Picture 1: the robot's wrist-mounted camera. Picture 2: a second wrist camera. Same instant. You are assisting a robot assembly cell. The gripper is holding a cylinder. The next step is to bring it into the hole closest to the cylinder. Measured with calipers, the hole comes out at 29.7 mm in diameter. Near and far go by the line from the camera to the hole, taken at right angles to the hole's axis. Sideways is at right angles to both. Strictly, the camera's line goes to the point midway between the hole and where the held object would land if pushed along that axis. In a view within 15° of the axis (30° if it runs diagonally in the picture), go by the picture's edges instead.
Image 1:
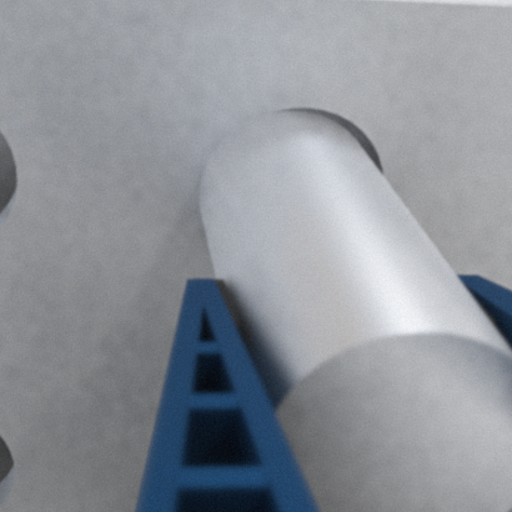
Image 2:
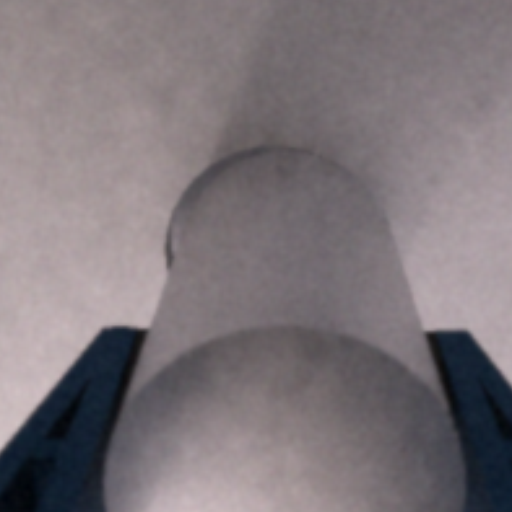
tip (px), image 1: [284, 193]
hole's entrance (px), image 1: [294, 193]
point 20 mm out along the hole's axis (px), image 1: [319, 245]
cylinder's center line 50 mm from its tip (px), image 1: [359, 356]
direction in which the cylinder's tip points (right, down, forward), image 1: [0.00, -0.44, 0.90]
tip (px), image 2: [288, 256]
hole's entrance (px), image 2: [275, 255]
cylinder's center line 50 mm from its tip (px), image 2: [286, 404]
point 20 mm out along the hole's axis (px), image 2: [273, 302]
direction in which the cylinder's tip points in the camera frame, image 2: [-0.05, -0.38, 0.92]
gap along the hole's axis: 0.2 mm
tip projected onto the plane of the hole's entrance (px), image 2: [288, 256]
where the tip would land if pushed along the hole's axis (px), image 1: [284, 192]
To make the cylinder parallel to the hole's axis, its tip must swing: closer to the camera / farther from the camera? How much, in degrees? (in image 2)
0°
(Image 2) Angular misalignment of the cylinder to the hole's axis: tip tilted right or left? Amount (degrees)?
0°
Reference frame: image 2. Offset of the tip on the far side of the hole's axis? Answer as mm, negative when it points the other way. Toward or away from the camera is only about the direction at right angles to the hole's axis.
0.1
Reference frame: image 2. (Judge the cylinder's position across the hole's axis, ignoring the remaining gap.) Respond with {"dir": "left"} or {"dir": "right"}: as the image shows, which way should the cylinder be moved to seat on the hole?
{"dir": "left"}
